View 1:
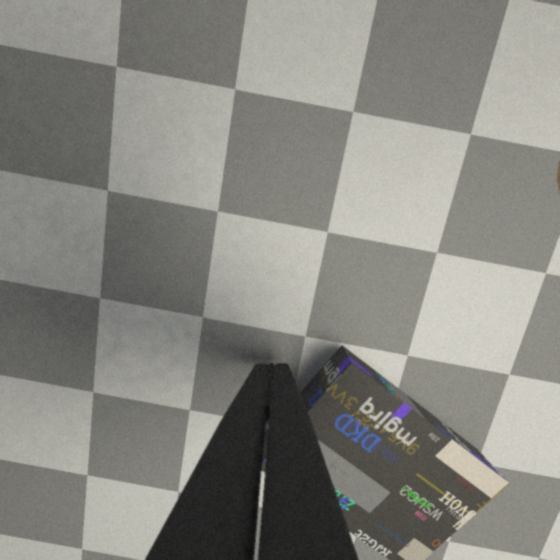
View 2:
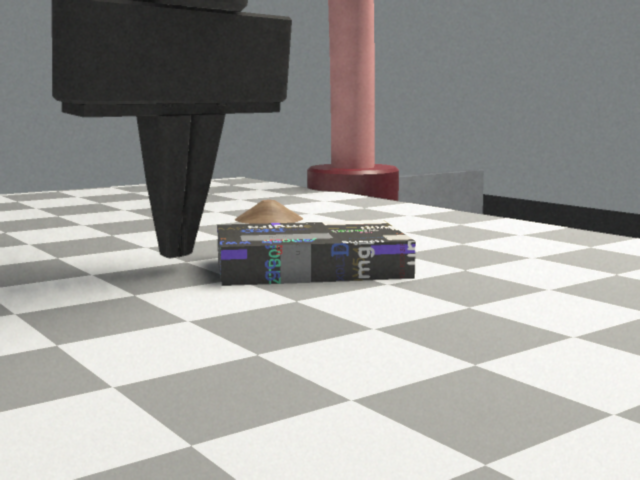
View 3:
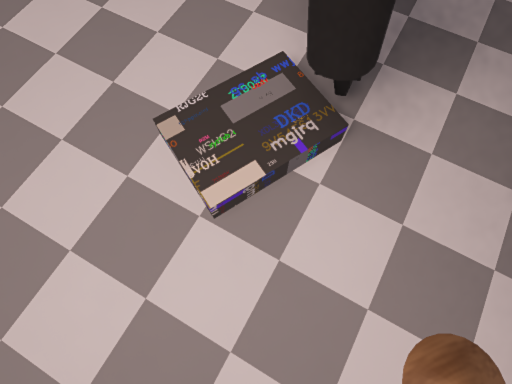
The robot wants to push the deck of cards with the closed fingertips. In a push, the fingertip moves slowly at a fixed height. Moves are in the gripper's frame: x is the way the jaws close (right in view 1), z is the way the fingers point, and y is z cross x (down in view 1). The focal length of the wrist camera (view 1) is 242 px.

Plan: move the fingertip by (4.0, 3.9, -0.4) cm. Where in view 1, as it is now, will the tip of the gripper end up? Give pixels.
(354, 439)

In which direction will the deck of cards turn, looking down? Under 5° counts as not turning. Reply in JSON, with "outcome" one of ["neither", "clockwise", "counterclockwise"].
{"outcome": "neither"}
